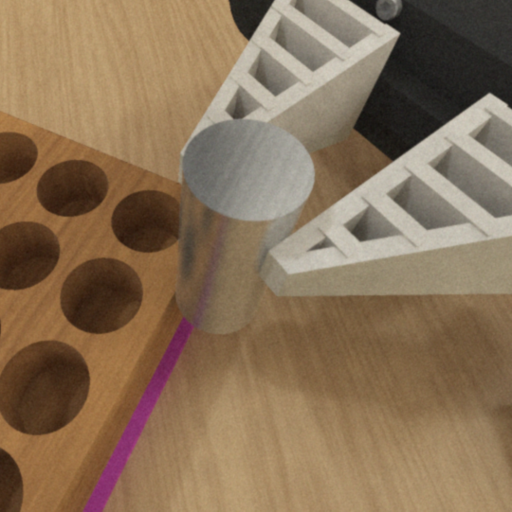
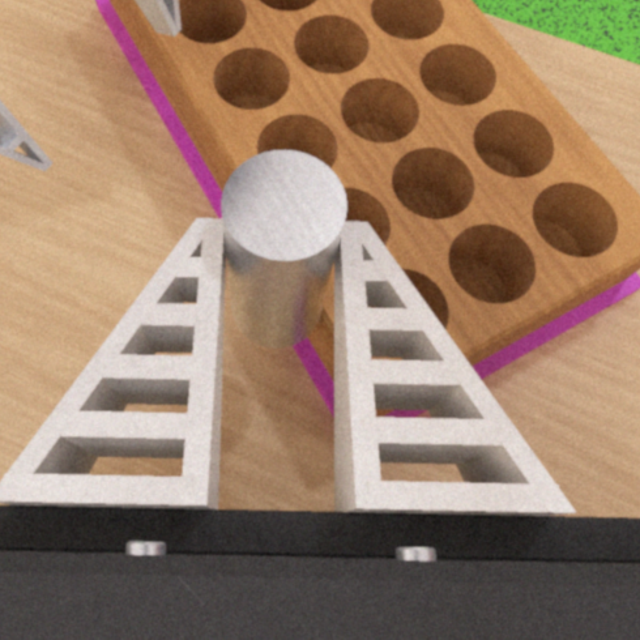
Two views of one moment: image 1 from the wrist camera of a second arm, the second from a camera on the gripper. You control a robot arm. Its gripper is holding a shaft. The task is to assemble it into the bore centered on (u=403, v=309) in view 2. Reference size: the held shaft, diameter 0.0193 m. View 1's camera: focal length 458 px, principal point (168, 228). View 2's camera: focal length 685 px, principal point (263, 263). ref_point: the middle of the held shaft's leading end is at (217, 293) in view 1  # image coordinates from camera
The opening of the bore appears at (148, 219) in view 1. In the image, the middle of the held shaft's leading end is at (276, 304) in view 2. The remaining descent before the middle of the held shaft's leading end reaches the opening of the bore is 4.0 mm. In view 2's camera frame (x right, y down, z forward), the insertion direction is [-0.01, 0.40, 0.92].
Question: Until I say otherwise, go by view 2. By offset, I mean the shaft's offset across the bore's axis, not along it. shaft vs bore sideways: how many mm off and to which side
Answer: 26.5 mm, left

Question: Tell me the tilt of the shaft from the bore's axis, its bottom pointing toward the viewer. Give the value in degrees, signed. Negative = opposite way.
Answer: 0

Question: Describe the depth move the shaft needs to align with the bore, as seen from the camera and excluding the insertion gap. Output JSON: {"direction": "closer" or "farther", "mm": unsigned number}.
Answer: {"direction": "farther", "mm": 9.9}
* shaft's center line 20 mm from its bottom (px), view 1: (227, 251)
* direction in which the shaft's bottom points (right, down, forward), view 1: [-0.01, 0.53, 0.84]
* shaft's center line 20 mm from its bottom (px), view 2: (279, 268)
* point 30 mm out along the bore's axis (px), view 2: (436, 253)
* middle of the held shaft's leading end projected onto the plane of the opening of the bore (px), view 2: (275, 311)
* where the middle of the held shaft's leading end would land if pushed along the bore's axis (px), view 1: (215, 300)
